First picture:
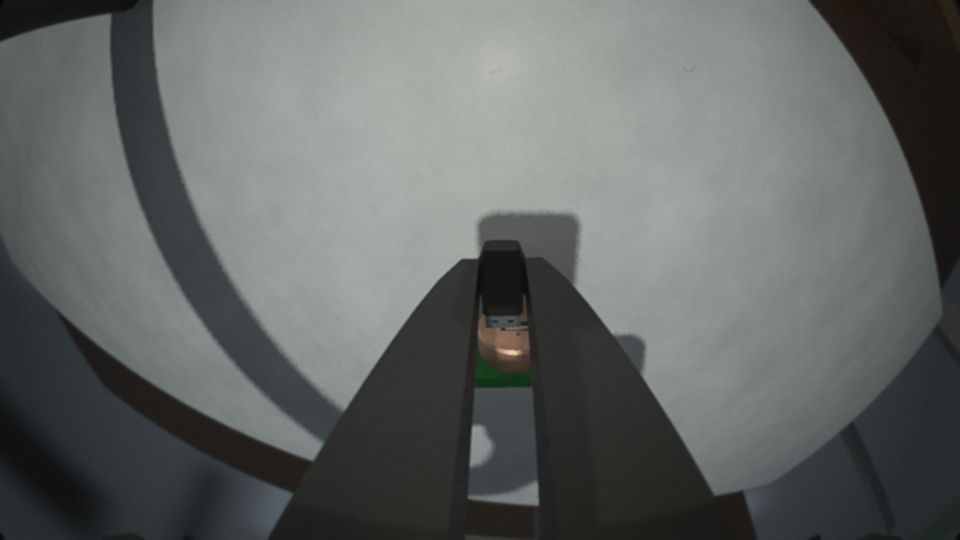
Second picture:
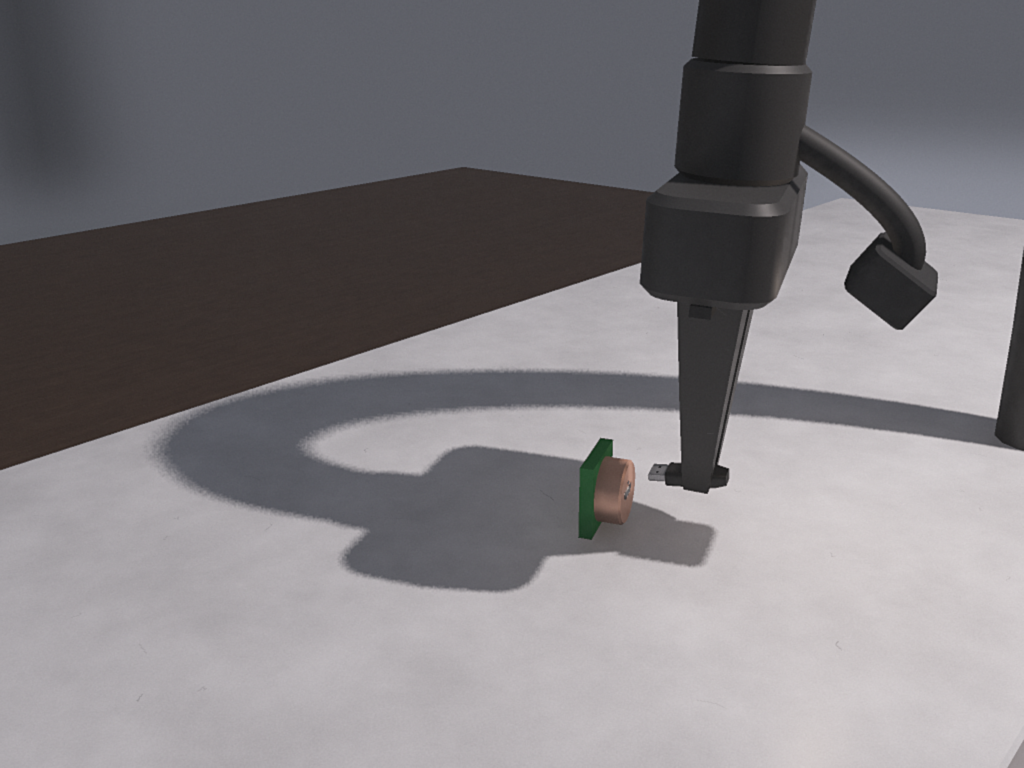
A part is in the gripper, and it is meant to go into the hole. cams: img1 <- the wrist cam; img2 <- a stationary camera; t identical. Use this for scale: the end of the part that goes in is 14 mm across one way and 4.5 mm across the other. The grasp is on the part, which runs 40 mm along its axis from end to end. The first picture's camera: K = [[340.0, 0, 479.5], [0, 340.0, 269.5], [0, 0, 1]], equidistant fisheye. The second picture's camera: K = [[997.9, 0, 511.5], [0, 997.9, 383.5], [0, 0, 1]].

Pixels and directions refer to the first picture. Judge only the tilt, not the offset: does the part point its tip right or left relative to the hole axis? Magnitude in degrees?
0°
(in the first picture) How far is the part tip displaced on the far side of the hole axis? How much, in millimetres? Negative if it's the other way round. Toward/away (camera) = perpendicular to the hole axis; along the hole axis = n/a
-9.6
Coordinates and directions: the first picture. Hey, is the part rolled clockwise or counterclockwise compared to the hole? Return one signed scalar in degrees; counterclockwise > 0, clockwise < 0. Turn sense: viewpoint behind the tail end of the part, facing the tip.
0
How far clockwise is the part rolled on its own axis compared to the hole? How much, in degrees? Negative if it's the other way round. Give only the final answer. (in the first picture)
0
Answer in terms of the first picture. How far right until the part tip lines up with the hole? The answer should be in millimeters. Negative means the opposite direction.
6.4
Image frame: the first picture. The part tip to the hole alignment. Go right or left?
right
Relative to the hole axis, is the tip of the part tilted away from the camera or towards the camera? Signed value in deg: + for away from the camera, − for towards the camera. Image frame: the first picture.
6
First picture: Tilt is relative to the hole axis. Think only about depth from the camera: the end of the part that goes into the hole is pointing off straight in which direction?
Away from the camera
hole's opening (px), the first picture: (517, 326)
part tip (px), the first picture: (502, 324)
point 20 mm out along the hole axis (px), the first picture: (518, 291)
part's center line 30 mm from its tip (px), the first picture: (502, 268)
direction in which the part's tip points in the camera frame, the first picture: [0.05, 0.76, 0.65]
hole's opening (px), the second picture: (627, 491)
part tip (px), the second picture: (650, 472)
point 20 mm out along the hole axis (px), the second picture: (665, 497)
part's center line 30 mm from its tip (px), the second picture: (708, 476)
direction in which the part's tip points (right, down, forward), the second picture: [-0.93, -0.02, 0.35]
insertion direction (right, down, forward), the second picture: [-0.94, -0.12, 0.32]
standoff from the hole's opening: 10.4 mm
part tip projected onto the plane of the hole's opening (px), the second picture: (631, 470)
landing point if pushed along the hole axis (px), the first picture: (502, 341)
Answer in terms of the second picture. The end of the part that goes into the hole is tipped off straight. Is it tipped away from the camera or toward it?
away
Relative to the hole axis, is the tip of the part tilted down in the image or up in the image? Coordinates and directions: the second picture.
down
